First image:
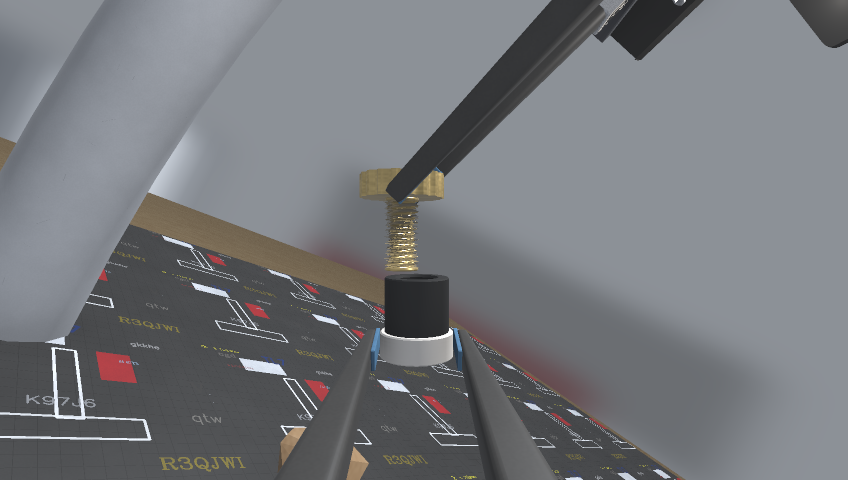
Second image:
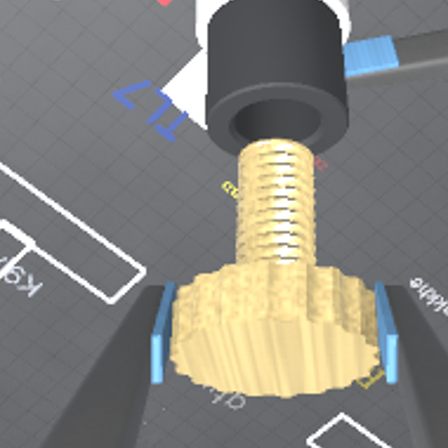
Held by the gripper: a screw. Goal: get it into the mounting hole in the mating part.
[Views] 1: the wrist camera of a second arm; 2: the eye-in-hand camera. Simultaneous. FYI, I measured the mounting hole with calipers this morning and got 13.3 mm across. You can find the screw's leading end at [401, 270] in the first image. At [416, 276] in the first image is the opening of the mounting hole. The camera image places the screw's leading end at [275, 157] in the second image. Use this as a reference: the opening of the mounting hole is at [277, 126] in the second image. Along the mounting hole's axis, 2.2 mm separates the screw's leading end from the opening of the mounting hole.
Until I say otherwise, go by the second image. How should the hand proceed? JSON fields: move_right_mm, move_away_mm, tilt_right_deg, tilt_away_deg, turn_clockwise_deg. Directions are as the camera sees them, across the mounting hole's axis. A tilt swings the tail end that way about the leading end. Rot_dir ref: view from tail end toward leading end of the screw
{"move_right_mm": 0.5, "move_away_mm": -5.3, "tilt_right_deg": 2, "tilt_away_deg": 0, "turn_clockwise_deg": 0}
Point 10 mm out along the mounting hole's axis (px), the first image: [416, 247]
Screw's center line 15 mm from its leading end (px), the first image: [401, 226]
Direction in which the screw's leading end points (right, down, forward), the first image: [-0.01, 1.00, 0.00]
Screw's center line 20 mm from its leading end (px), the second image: [275, 275]
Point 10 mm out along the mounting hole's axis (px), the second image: [280, 183]
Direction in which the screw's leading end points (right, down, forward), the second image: [-0.01, -0.80, 0.59]
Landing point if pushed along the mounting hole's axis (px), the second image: [275, 145]
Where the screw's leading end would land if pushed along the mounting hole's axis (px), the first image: [401, 276]
